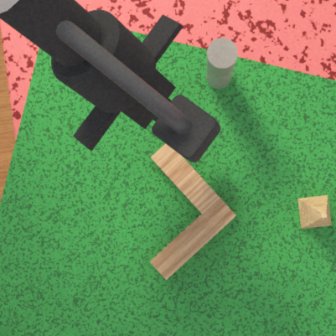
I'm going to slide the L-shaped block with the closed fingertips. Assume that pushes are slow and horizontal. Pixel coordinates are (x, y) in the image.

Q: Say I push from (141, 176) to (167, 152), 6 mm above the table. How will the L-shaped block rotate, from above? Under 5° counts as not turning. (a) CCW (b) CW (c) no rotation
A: b
